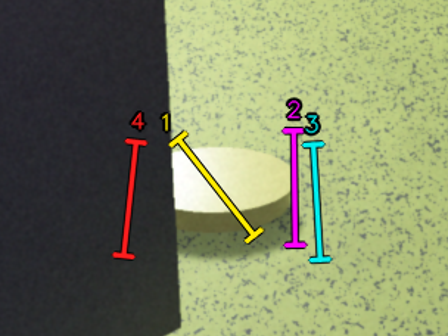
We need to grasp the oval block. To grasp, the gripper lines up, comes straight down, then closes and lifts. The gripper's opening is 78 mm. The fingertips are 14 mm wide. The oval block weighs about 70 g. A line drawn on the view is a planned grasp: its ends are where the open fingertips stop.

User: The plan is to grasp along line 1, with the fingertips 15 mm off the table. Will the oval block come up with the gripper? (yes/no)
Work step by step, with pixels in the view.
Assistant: Open fingertips: [178, 139] and [254, 235]
Way in: clear.
The fingers overlap it by 10 mm from their tips.
Width at the pads: 52 mm
Once gripped, the pads press on it about 20° from head-on.
Weight: about 70 g
Center of mass: [215, 190], 1 mm horizontally from the middle of where it's gripped
The pads can hold that.
Answer: yes
